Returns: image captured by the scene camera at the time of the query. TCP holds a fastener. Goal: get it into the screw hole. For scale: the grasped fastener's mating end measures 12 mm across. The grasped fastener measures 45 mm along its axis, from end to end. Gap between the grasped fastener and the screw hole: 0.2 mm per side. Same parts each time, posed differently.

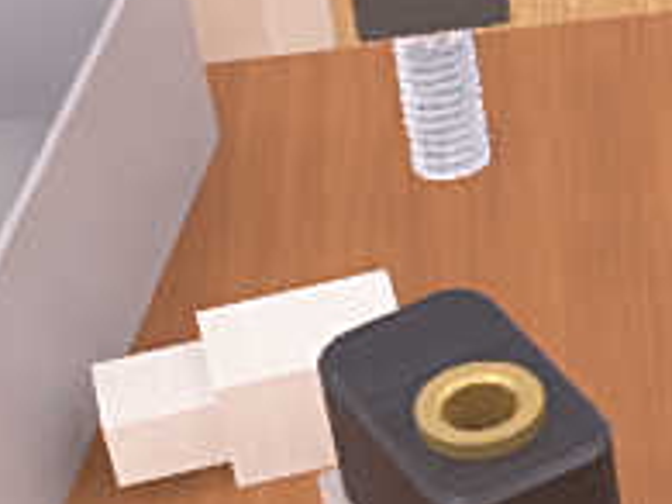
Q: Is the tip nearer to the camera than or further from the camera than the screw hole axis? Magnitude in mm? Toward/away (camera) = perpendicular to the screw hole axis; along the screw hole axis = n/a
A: Further, 2.4 mm

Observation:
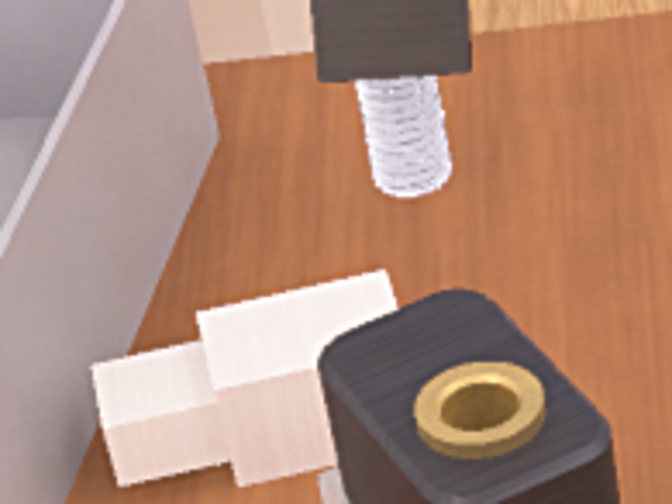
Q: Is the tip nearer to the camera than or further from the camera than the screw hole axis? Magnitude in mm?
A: Further, 5.3 mm

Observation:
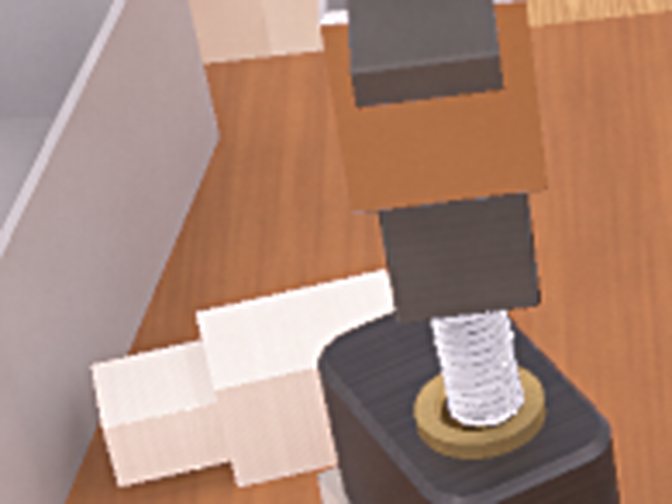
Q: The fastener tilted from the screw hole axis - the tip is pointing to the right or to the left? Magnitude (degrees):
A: Right, 1°
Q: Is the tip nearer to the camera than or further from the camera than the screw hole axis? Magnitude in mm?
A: Nearer, 1.5 mm

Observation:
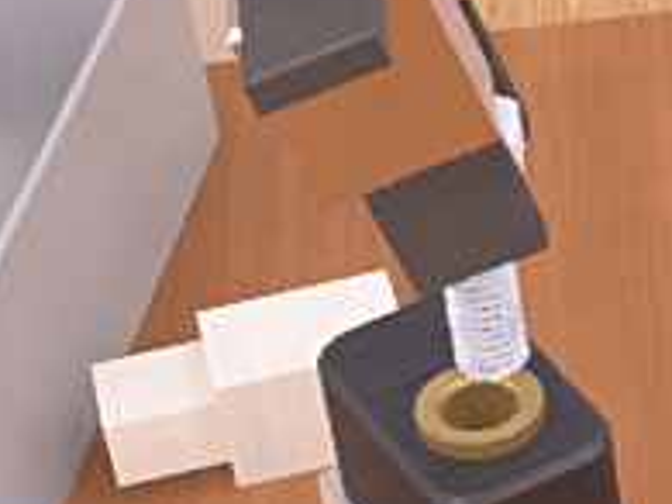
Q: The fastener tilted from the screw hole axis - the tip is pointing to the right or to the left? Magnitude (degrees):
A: 0°
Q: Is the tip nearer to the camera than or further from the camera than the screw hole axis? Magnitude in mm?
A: Further, 10.6 mm

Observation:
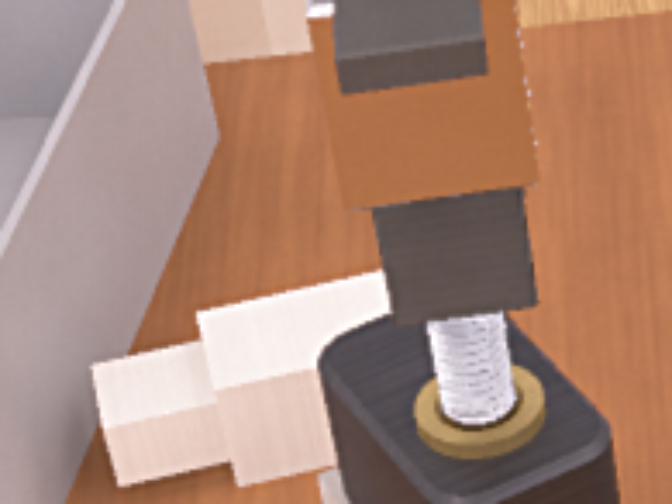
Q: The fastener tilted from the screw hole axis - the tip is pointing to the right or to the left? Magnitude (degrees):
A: 0°
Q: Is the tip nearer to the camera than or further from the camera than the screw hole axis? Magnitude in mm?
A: 0.0 mm

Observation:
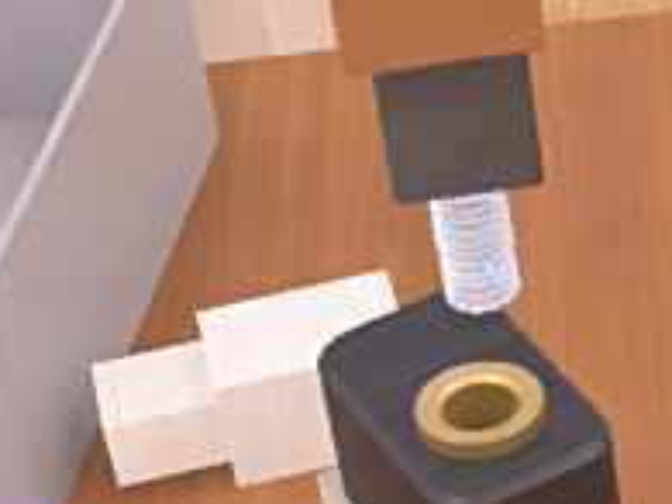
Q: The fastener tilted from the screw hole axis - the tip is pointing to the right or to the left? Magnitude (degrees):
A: 0°
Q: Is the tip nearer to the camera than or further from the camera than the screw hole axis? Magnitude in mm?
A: Further, 1.1 mm

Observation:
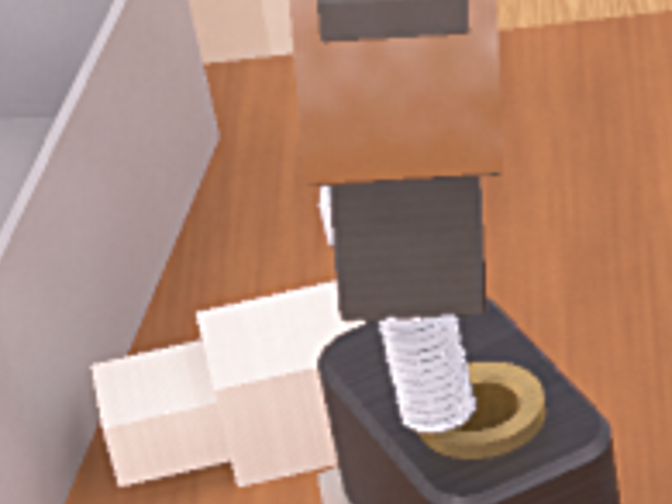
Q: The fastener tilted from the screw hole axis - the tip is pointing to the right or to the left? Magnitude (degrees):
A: Right, 2°
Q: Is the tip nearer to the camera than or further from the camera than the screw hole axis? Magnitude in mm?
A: Nearer, 1.9 mm
